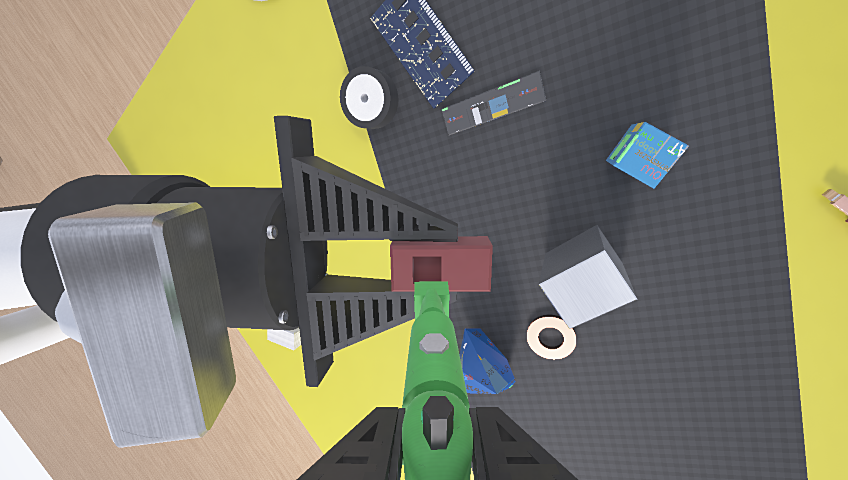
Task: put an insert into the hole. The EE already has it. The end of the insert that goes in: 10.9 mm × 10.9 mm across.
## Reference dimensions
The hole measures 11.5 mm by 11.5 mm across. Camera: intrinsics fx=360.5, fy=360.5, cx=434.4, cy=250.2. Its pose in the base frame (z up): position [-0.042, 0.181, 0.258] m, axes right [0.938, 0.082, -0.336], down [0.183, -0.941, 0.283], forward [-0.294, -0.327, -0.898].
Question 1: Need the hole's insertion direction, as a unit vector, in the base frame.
[-0.33, -0.05, -0.94]
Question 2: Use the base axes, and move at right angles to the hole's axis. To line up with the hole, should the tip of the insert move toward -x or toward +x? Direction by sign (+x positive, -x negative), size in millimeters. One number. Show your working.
Move to the right ≈ -2.0 mm, along [0.94, 0.03, -0.33]
Move away from the viewer ≈ -0.6 mm, along [0.04, -1.00, 0.04]
x: -2.0 × 0.94 + -0.6 × 0.04 = -1.9 mm
So: -1.9
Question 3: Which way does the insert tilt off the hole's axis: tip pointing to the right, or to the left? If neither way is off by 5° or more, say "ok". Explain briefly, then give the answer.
Tip at (431, 294)
50 mm back along its center line: (436, 428)
If it were straight, that would be at (427, 392)
The difference has a component of 11.1 px to the right
At about 4.79 px/mm, that's 11.1 / 4.79 = 2.3 mm
Its back end leans asin(2.3 / 50) = 3° that way, so its tip points to the left
So: ok
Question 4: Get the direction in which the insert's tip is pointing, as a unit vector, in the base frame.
[-0.37, 0.15, -0.92]
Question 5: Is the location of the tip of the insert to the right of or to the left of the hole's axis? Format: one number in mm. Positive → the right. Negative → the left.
2.0
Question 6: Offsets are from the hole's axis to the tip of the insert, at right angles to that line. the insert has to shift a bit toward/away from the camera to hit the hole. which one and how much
toward, 0.6 mm
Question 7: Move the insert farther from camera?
No
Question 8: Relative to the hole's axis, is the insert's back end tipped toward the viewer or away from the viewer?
Away
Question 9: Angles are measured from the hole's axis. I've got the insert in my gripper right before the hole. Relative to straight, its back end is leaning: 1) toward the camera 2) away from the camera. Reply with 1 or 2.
2
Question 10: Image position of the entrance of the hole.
(427, 270)
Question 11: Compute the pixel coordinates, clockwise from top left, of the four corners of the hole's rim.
(412, 256), (441, 256), (441, 283), (412, 283)
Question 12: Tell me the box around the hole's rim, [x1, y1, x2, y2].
[412, 256, 441, 283]
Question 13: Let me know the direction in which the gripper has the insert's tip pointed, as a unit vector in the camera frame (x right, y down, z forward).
[-0.03, -0.47, 0.88]
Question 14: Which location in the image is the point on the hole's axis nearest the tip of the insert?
(425, 292)
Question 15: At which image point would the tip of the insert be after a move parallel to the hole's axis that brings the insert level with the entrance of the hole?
(432, 272)
